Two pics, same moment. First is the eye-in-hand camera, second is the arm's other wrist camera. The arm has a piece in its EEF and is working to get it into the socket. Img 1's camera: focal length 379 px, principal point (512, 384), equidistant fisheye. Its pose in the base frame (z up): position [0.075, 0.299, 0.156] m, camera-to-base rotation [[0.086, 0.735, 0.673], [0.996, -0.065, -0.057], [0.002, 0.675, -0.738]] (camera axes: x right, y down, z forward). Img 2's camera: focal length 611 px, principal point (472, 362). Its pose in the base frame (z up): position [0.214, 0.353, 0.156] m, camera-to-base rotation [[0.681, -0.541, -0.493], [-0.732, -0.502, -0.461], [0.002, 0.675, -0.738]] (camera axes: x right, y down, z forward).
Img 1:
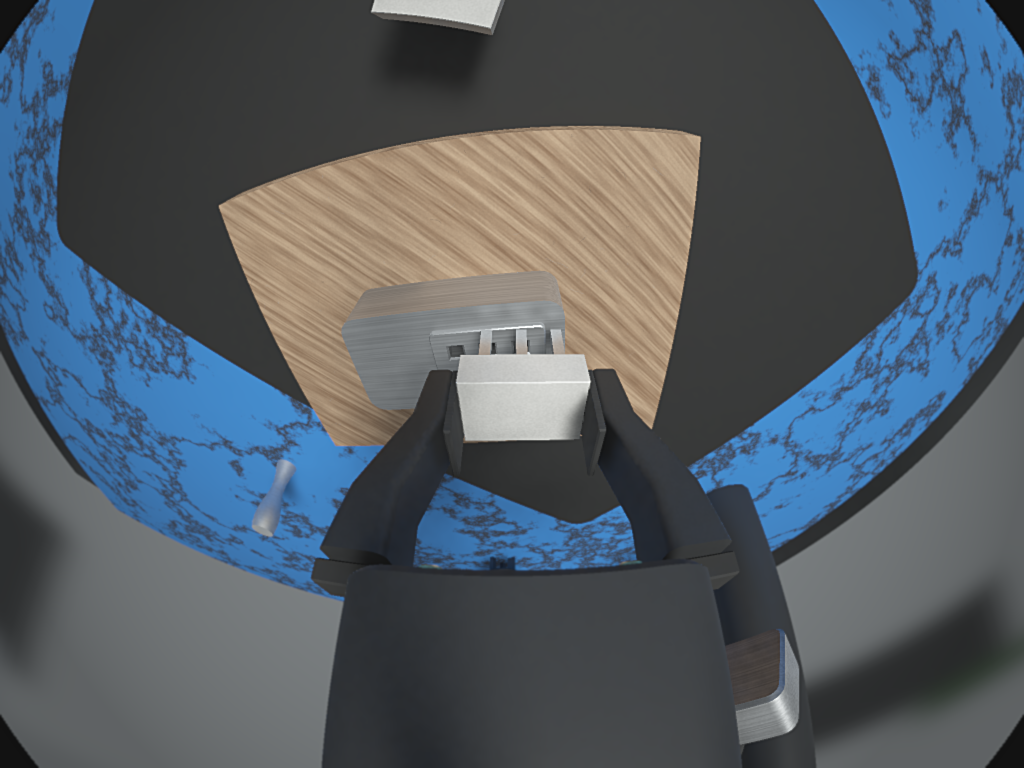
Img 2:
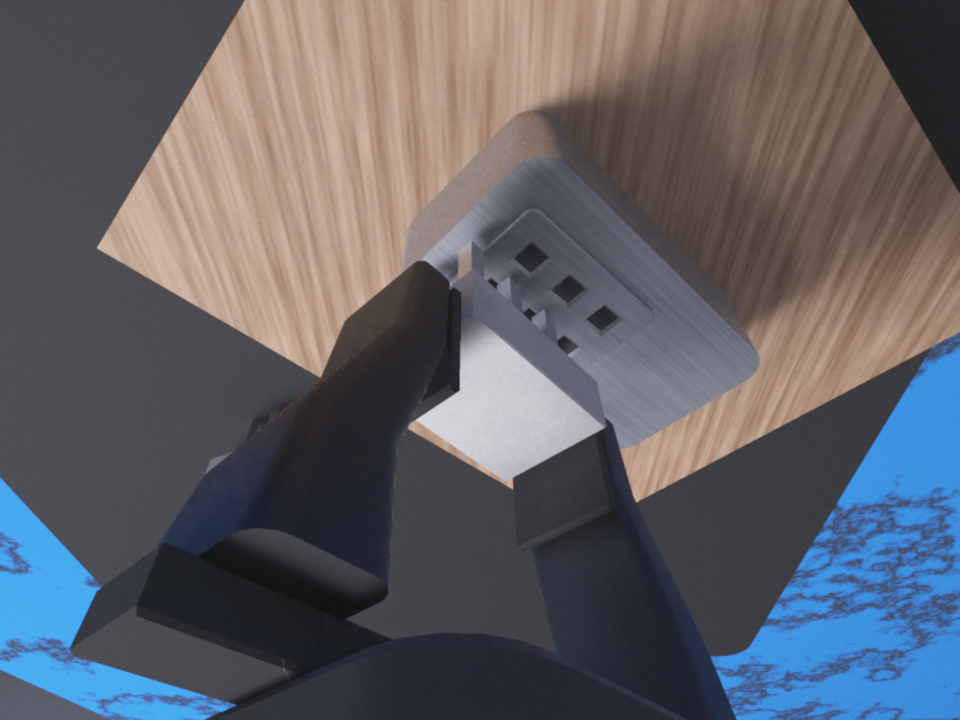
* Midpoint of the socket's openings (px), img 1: (490, 362)
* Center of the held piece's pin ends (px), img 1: (520, 347)
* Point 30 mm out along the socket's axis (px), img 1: (486, 422)
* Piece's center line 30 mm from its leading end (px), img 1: (522, 407)
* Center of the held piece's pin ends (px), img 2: (487, 301)
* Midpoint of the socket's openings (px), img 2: (548, 307)
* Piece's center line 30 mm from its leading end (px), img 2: (491, 398)
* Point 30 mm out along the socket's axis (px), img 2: (563, 403)
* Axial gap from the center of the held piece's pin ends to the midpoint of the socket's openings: 1.4 mm
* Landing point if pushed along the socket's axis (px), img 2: (487, 297)
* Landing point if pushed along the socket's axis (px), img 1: (520, 344)

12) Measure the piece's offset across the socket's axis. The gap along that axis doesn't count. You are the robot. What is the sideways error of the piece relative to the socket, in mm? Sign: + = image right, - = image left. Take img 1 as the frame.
+11.1 mm

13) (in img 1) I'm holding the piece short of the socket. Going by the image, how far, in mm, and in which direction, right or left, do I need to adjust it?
11.1 mm, left

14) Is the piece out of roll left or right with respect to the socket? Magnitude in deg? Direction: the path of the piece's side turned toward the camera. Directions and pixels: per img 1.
Right, 4 degrees

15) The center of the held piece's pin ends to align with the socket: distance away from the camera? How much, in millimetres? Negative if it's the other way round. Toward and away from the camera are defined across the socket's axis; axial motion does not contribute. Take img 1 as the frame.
8.6

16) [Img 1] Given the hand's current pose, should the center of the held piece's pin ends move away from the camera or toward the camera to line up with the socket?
Away
